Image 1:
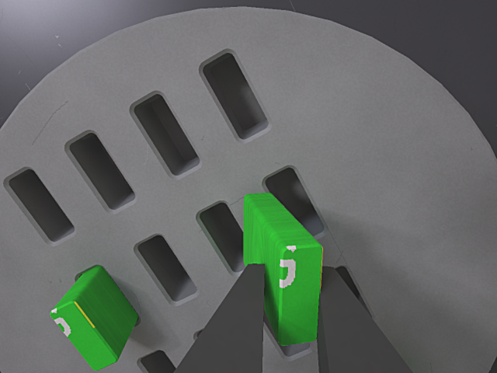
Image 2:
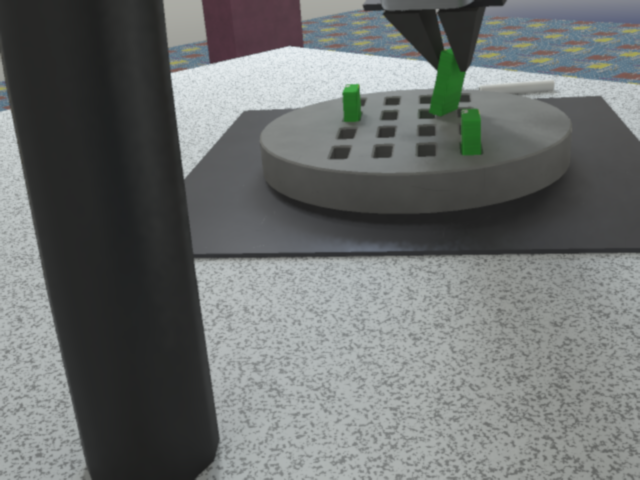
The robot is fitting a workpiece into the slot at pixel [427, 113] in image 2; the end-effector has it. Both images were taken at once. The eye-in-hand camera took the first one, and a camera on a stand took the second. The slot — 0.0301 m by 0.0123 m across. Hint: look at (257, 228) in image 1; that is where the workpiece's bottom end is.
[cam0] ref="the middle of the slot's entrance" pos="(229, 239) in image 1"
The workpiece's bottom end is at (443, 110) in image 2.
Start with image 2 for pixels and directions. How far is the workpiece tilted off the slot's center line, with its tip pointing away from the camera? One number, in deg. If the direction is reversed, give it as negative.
5
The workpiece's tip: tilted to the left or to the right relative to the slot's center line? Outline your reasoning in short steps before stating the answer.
Tip at (443, 110)
30 mm back along its center line: (451, 73)
If it were straight, that would be at (442, 72)
The difference has a component of 8.4 px to the right
At about 1.33 px/mm, that's 8.4 / 1.33 = 6.3 mm
Its rear end leans asin(6.3 / 30) = 12° that way, so its tip points to the left
=> left
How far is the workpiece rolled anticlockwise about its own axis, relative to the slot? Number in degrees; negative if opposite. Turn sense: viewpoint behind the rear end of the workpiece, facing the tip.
-29
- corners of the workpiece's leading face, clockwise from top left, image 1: (245, 195), (271, 193), (269, 260), (244, 262)
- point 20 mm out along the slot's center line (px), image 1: (225, 265)
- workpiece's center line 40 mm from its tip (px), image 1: (290, 280)
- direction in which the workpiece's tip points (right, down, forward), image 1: [-0.20, -0.23, 0.95]
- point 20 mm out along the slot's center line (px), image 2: (426, 88)
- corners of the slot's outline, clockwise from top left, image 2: (419, 109), (435, 108), (435, 118), (419, 118)
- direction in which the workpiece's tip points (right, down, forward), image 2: [-0.13, 0.86, 0.49]
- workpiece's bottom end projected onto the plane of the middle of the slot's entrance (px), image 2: (443, 113)
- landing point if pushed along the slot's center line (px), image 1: (257, 227)
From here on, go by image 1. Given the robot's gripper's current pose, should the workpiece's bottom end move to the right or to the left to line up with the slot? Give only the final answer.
left
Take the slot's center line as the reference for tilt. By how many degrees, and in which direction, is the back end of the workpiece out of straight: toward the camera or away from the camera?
3°, toward the camera
